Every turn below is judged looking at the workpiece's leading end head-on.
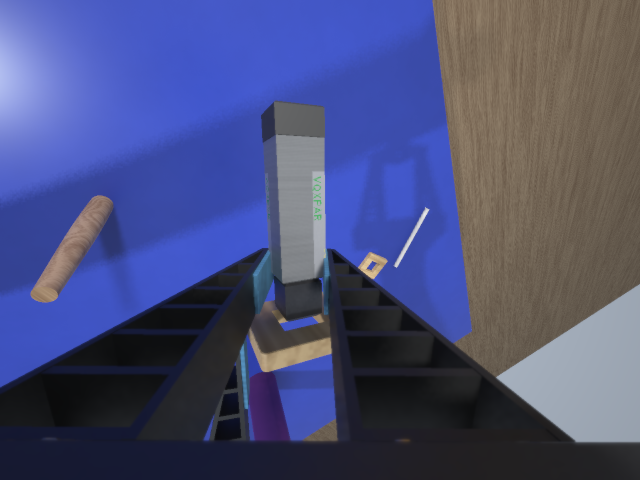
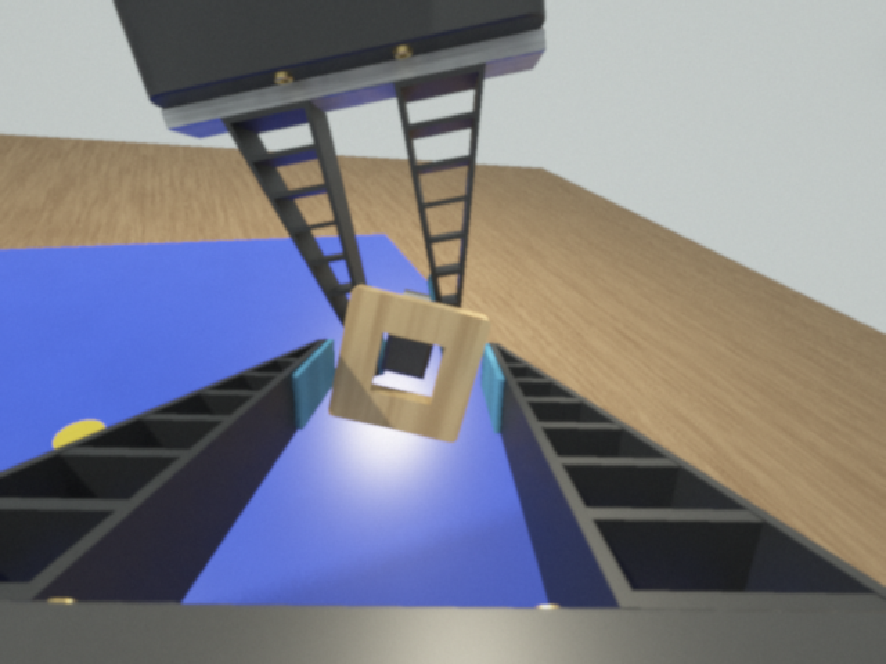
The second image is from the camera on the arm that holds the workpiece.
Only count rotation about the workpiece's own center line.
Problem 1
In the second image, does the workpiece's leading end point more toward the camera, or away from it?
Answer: Away
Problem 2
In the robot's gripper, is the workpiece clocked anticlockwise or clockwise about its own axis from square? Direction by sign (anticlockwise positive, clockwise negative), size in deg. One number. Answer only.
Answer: 13
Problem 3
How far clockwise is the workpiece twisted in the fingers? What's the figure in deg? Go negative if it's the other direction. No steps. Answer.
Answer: -13
